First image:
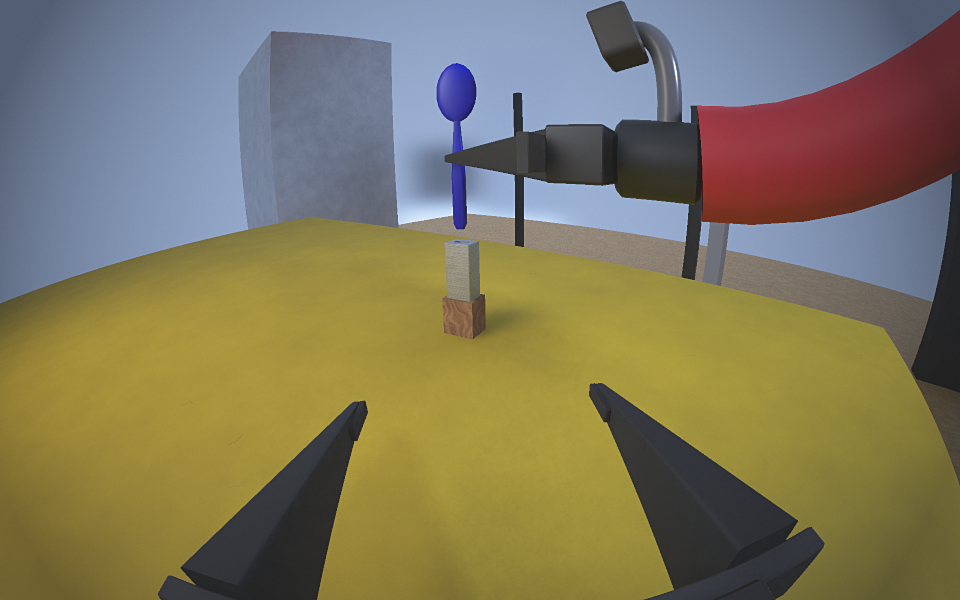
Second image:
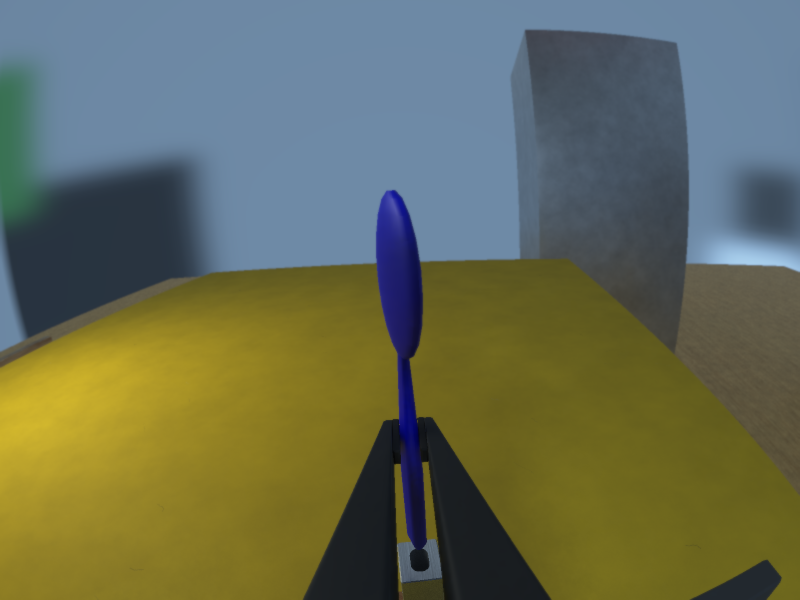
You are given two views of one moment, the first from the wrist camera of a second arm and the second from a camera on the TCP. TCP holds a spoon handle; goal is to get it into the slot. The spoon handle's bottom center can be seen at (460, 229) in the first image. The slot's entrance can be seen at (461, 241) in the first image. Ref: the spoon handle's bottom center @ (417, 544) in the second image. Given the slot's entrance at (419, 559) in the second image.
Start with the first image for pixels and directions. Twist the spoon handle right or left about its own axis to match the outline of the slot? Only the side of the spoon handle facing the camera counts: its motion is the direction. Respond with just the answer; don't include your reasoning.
Left
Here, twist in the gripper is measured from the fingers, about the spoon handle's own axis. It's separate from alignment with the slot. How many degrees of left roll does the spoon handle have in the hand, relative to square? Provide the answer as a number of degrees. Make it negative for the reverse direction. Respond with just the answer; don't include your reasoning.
-19
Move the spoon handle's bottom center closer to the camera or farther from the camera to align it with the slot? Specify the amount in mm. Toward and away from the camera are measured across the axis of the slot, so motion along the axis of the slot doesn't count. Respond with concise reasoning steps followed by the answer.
The first image: bottom at (460, 229), slot at (461, 241)
The second image: bottom at (417, 544), slot at (419, 559)
Let g be the gap along the axis, d the offset away from the first image's camera, and s the offset to the right in the first image
s ≈ -0.5 mm
In the first image it looks 9.0 mm out along the axis: 0.98 g + 0.2 d = 9.0
In the second image it looks -0.3 mm across the axis (right is positive): 0.83 d + 0.56 s = -0.3
Solving: g = 9.2 mm, d = 0.0 mm
Final answer: 0.0 mm
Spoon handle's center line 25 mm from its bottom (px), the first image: (459, 192)
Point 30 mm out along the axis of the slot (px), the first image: (460, 198)
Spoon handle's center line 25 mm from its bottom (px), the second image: (413, 495)
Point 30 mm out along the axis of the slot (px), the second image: (415, 505)
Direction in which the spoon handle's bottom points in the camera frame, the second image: [0.07, 0.96, 0.28]
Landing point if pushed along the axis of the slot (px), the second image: (418, 559)
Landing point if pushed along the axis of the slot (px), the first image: (460, 242)
